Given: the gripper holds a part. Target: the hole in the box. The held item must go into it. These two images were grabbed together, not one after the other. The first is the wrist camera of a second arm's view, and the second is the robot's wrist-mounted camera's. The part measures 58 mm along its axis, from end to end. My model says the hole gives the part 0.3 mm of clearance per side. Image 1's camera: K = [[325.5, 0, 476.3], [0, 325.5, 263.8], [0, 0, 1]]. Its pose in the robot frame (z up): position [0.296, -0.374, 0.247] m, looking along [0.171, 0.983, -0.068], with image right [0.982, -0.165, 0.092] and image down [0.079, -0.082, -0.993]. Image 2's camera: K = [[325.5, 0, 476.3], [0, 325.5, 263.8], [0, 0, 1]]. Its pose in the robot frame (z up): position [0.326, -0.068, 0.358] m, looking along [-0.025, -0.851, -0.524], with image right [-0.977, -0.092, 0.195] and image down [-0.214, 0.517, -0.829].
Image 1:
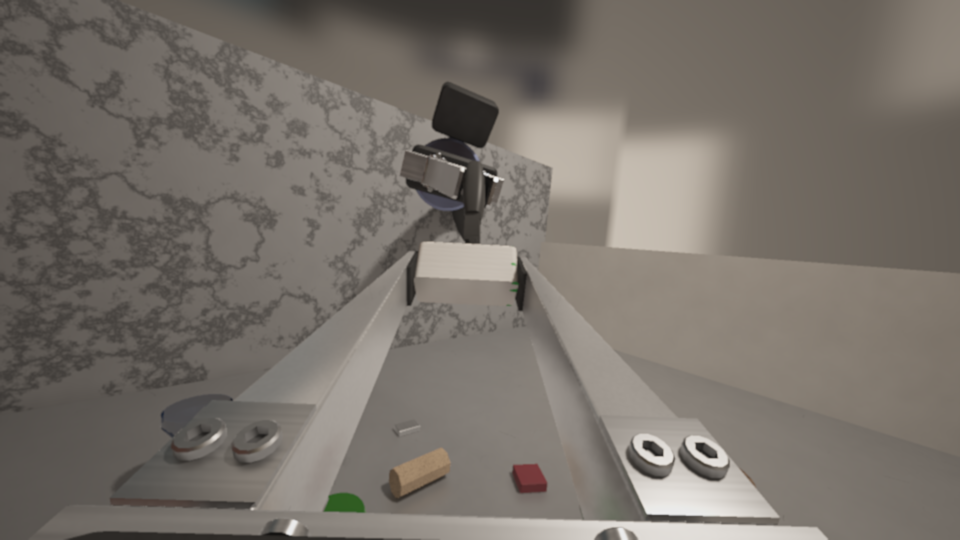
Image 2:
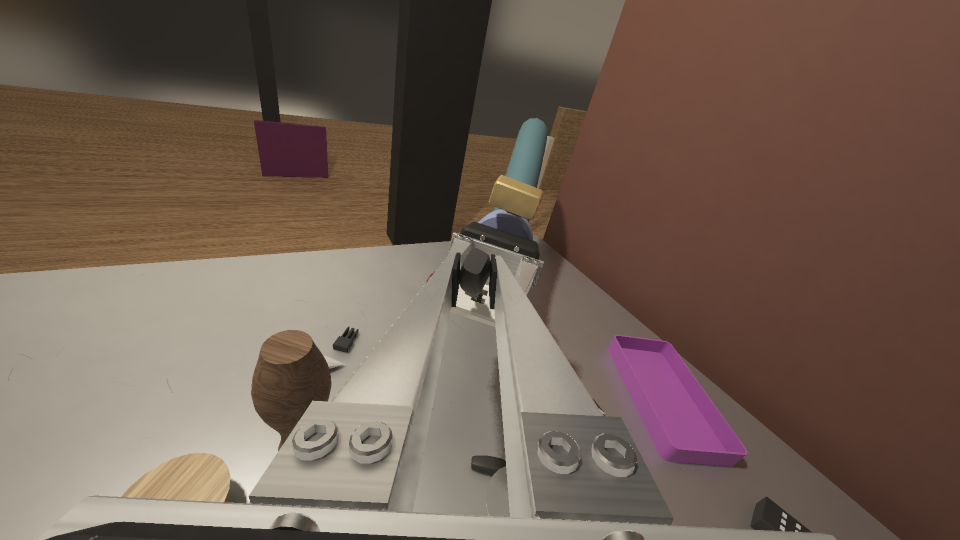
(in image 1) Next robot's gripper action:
Roll the part 7.0° counterclockwise, as seen from its tail end. Shift the part 3.6 mm left. Then push it straight in.
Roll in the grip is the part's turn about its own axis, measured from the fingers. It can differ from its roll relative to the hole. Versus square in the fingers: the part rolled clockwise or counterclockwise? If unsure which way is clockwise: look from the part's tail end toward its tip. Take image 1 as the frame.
clockwise
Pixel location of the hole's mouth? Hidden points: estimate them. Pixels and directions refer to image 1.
(464, 252)
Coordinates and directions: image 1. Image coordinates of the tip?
(472, 240)
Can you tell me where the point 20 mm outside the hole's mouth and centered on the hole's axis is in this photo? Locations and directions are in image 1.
(465, 222)
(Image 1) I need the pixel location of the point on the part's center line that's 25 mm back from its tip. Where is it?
(473, 205)
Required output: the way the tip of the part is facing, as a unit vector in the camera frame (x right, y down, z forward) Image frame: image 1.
[-0.02, 0.79, -0.61]
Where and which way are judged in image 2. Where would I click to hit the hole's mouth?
(479, 295)
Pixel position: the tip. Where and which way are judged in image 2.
(473, 291)
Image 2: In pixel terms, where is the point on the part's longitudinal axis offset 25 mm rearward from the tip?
(474, 280)
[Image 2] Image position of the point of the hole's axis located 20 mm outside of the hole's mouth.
(480, 288)
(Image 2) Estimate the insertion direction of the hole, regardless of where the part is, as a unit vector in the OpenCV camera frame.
[-0.02, 0.29, 0.96]
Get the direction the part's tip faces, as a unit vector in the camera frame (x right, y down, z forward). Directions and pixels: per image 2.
[-0.02, 0.29, 0.96]
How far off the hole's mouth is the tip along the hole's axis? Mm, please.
7.8 mm
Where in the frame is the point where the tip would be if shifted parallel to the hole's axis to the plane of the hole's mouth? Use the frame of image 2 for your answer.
(473, 294)
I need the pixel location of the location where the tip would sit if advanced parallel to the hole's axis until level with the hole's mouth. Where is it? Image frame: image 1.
(471, 253)
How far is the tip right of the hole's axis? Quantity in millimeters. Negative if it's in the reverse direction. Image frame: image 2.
-3.4
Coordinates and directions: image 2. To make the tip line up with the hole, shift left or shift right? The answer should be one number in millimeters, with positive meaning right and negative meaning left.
3.4
